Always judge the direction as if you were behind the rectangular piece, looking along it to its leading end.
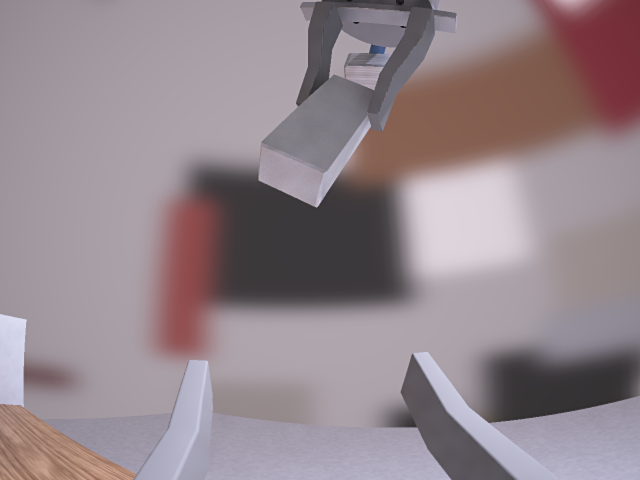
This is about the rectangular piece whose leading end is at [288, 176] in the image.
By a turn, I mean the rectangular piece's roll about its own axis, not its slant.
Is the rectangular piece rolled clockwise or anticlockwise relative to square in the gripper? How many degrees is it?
Anticlockwise, 16 degrees
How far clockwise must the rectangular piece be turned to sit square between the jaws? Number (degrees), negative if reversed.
16
